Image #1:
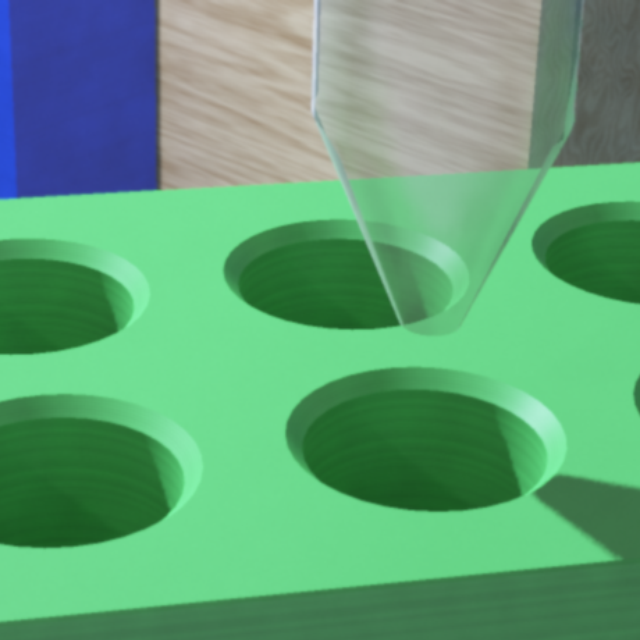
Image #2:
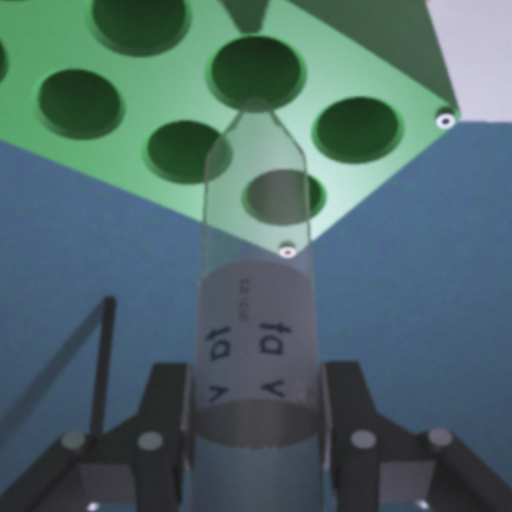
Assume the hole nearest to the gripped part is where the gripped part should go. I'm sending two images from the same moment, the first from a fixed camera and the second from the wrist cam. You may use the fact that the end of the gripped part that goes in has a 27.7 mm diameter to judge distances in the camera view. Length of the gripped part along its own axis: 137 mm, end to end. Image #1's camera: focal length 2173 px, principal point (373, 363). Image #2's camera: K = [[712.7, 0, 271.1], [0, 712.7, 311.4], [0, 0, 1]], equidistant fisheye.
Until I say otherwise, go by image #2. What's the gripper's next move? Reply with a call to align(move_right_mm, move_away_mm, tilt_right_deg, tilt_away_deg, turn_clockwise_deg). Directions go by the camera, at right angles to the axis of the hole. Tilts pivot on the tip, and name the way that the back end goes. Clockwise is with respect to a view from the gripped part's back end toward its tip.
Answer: align(-0.1, -0.2, 0, 0, 0)
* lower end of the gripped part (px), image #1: (430, 321)
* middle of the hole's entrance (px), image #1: (425, 435)
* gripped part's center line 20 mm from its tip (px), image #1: (440, 155)
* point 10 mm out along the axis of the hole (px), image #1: (430, 358)
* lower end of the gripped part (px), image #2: (256, 105)
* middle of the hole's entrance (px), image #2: (255, 75)
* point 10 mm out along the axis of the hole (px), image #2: (255, 95)
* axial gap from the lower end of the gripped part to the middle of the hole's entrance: 14.7 mm
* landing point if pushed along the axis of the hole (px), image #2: (256, 75)
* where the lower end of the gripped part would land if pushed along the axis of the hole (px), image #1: (423, 435)

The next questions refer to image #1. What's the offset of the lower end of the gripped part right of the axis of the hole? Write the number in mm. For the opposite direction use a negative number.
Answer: -0.2
